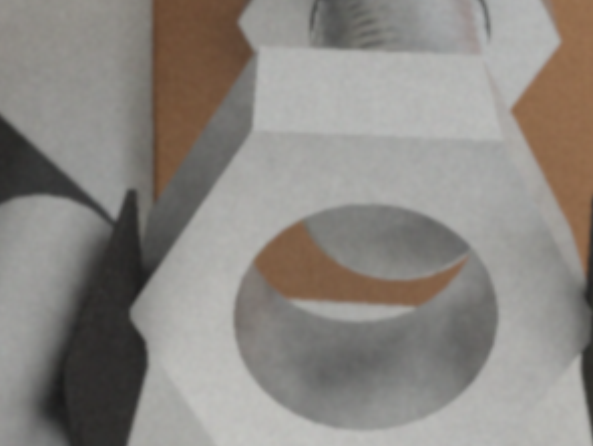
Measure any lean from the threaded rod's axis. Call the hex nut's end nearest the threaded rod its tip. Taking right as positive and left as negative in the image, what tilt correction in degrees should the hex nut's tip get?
3°

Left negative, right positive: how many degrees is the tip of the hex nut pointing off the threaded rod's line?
-3°

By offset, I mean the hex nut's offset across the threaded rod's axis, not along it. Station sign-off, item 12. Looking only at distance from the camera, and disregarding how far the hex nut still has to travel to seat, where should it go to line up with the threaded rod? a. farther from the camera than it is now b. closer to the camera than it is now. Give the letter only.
a

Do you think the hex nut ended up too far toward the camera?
Yes

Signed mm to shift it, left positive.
-3 mm

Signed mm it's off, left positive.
3 mm

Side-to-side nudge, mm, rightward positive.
3 mm
